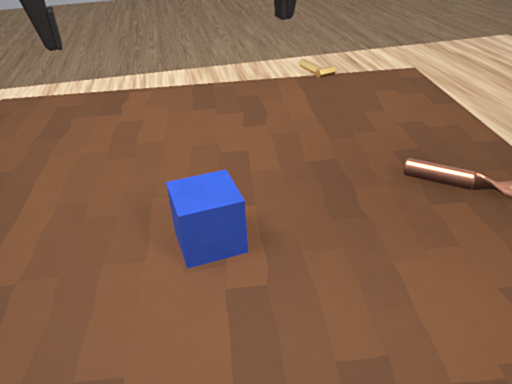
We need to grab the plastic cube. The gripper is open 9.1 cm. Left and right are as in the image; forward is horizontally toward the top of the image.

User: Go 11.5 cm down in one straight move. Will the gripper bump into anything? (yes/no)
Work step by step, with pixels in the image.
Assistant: Path of the gripper's tip: [177, 31] to [206, 244]
Height above the table: 11.0 cm to -0.6 cm
After 11.1 cm, a finger hits the table at [286, 220].
Answer: yes
